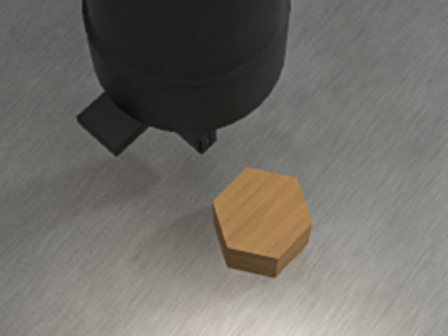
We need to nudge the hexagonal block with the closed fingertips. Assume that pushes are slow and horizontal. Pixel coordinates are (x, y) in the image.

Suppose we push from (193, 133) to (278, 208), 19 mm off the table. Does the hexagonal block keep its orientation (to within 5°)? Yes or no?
No
